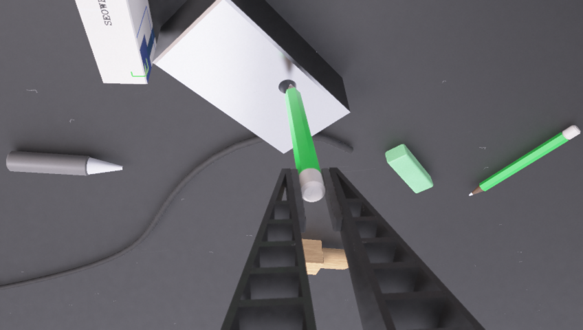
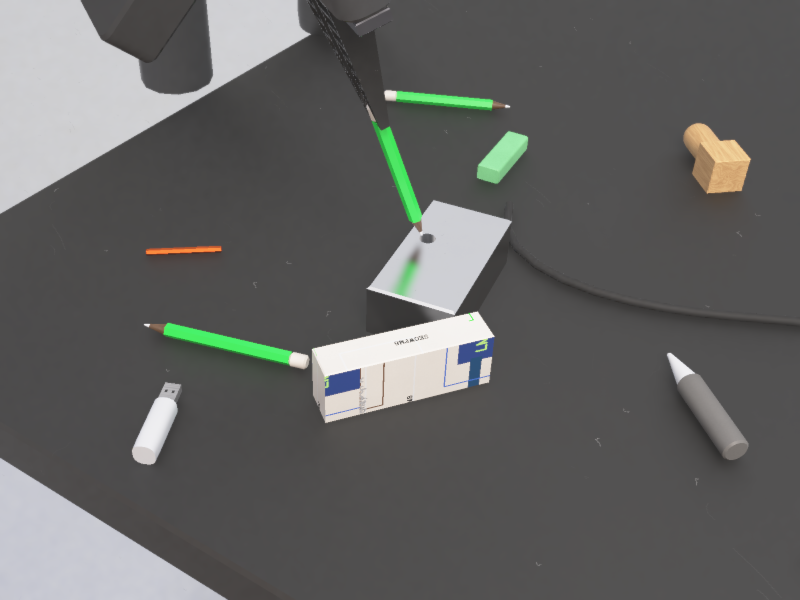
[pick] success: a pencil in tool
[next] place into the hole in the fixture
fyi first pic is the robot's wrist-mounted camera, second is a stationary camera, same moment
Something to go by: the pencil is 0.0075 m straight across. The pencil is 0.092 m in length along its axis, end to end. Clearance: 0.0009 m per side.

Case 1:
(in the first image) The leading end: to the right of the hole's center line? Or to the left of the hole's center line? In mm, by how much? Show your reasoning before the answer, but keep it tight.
Leading end at (290, 85), hole at (287, 86)
Gap along the axis ≈ 2.3 mm
Pushed straight in, it lands at (290, 81)
Its miss has a component of 3.1 px right
Scale that way ≈ 2.02 px/mm
Offset = 3.1 / 2.02 = 1.5 mm
So: right, 1.5 mm
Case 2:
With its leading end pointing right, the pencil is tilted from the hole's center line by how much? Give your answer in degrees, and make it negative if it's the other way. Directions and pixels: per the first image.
-2
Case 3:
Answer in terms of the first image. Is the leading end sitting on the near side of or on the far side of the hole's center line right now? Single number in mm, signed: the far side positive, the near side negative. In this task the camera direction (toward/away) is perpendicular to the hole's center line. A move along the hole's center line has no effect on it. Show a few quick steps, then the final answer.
The first image: leading end at (290, 85), hole at (287, 86)
The second image: leading end at (421, 235), hole at (427, 238)
Let g be the gap along the axis, d the offset away from the first image's camera, and s the offset to the right in the first image
s ≈ 1.5 mm
In the first image it looks -0.7 mm out along the axis: 0.64 g + 0.77 d = -0.7
In the second image it looks -3.2 mm across the axis (right is positive): 0.84 d - 0.55 s = -3.2
Solving: g = 2.3 mm, d = -2.8 mm
So: -2.8
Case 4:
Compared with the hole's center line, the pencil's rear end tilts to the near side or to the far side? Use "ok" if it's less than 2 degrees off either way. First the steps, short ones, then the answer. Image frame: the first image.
If it were straight, the pencil would be seen about 40° from end-on
It's seen about 20° from end-on
Its rear end leans 40 - 20 = 20° to the near side, so its leading end points to the far side
So: near side
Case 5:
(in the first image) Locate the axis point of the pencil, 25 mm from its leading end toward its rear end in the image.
(294, 105)
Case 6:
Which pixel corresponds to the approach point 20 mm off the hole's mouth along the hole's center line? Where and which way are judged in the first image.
(290, 114)
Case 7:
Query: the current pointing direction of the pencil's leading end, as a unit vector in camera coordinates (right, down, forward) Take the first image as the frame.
[-0.07, -0.52, 0.85]
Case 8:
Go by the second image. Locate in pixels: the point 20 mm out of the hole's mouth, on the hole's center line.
(429, 208)
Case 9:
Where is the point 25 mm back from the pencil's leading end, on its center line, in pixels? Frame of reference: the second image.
(409, 202)
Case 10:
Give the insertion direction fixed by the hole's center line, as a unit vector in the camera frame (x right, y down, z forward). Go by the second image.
[-0.03, 0.77, 0.63]
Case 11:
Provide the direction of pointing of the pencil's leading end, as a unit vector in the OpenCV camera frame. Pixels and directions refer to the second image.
[0.27, 0.65, 0.71]
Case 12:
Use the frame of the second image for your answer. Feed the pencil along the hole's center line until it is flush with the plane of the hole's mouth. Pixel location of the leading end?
(421, 238)
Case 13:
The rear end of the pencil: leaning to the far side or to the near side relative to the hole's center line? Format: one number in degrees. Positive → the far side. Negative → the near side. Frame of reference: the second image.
-9
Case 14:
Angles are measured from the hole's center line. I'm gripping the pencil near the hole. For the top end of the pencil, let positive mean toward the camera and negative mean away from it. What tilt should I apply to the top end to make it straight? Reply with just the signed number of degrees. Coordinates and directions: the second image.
-9
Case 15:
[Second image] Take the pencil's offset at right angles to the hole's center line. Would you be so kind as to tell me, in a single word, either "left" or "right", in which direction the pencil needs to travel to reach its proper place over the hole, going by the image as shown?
right
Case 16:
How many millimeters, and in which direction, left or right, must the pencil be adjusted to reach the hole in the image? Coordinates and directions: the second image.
3.2 mm, right
